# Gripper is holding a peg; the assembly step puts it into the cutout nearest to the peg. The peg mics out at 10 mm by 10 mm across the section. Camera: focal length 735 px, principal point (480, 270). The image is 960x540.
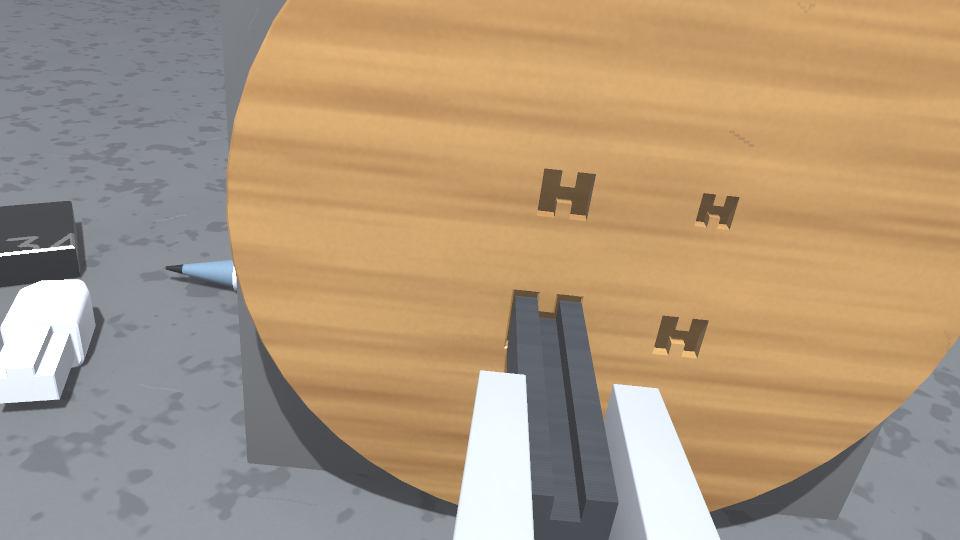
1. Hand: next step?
It's lined up and straight, so slide it straight in.
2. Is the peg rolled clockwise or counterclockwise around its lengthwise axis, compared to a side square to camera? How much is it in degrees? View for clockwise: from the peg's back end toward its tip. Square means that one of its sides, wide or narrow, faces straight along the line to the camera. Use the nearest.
13 degrees clockwise
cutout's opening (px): (542, 323)
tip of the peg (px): (543, 326)
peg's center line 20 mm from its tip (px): (551, 412)
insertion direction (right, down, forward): [0.02, -0.48, 0.87]
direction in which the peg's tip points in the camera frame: [0.02, -0.48, 0.87]
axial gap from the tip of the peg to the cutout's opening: 1.2 mm
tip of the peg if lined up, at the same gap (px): (543, 327)
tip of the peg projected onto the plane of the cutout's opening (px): (543, 322)
